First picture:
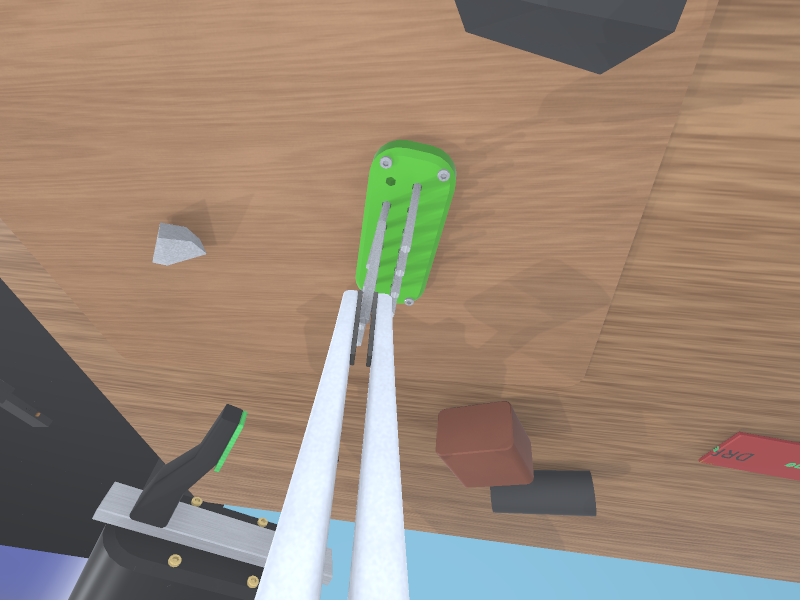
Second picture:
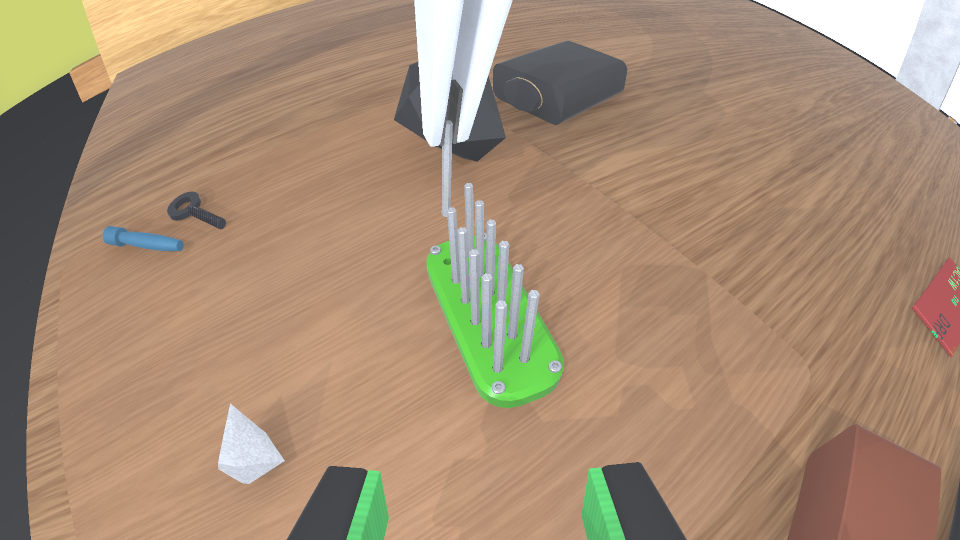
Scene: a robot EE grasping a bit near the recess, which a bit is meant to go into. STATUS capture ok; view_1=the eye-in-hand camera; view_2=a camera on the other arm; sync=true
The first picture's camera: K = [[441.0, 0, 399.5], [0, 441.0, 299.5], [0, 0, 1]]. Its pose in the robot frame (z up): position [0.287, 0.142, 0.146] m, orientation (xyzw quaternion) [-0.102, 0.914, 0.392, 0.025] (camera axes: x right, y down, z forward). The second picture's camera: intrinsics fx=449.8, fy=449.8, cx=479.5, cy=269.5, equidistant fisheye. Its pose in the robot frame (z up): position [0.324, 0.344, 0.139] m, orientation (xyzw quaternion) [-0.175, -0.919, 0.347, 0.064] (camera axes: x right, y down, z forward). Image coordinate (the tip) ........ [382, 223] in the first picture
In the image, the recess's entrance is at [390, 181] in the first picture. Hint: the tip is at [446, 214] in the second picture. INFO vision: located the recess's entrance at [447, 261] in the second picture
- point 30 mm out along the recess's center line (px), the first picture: [377, 232]
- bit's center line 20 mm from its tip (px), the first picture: [373, 269]
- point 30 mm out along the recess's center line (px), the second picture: [442, 203]
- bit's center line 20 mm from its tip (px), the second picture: [446, 171]
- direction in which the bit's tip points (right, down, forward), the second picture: [-0.06, 0.62, 0.78]
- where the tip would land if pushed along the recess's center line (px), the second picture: [449, 261]
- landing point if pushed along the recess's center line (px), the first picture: [392, 182]
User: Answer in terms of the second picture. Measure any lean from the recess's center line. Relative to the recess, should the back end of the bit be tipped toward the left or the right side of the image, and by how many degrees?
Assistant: Toward the left side, 3.6 degrees
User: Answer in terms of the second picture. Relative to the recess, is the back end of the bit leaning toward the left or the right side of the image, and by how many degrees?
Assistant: Toward the right side, 3.6 degrees
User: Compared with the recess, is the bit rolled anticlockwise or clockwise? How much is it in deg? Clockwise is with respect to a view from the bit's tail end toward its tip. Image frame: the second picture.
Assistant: Unclear from this view: probably between 0.0° and 32.0° anticlockwise. I'd look again from closer, or from another side.
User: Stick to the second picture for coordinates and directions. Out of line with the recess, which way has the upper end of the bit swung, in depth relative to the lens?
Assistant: Toward the lens
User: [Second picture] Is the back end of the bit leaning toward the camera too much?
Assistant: Yes
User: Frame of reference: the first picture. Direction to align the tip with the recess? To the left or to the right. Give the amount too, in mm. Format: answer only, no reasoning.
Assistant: 1 mm left
